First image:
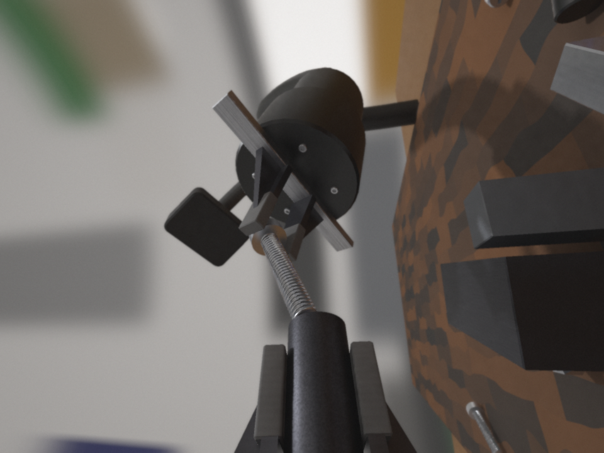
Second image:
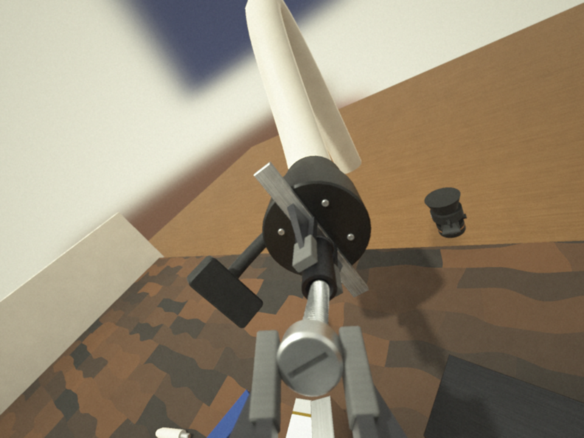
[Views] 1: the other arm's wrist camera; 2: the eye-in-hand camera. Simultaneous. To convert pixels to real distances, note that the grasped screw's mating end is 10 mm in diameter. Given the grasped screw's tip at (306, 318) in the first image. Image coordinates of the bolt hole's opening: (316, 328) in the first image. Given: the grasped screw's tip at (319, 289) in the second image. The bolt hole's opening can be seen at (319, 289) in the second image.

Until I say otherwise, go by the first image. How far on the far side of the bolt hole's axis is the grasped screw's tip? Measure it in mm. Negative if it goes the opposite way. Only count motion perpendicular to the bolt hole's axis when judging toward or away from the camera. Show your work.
The first image: tip at (306, 318), bolt hole at (316, 328)
The second image: tip at (319, 289), bolt hole at (319, 289)
Let g be the gap along the axis, d the offset away from the first image's camera, and s the offset to the right in the first image
s ≈ -3.6 mm
In the first image it looks 3.4 mm out along the axis: 0.86 g - 0.52 d - 0.01 s = 3.4
In the second image it looks 0.3 mm across the axis (right is positive): 0.84 d + 0.55 s = 0.3
Solving: g = 5.6 mm, d = 2.7 mm
Final answer: +2.7
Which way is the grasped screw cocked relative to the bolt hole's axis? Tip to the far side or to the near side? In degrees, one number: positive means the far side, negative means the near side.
-8
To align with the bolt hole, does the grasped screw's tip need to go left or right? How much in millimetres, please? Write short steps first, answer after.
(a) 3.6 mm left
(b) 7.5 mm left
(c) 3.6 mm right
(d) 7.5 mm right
Tip at (306, 318), bolt hole at (316, 328)
Gap along the axis ≈ 5.5 mm
Pushed straight in, it lands at (306, 333)
Its miss has a component of 10.5 px left
Scale that way ≈ 2.91 px/mm
Offset = 10.5 / 2.91 = 3.6 mm
Final answer: c
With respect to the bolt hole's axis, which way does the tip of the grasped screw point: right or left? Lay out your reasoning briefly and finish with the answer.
Tip at (306, 318)
50 mm back along its center line: (272, 246)
If it were straight, that would be at (304, 230)
The difference has a component of 32.9 px left
At about 1.97 px/mm, that's 32.9 / 1.97 = 16.7 mm
Its back end leans asin(16.7 / 50) = 20° that way, so its tip points right
Final answer: Right
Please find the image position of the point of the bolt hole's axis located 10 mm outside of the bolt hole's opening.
(315, 303)
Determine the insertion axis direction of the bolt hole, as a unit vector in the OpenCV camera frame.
[0.01, 0.63, -0.78]
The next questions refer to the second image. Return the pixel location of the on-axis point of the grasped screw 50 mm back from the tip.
(312, 338)
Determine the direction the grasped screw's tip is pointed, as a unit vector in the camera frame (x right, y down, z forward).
[0.15, -0.07, 0.99]
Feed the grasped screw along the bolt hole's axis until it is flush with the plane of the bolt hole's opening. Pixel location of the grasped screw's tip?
(319, 282)
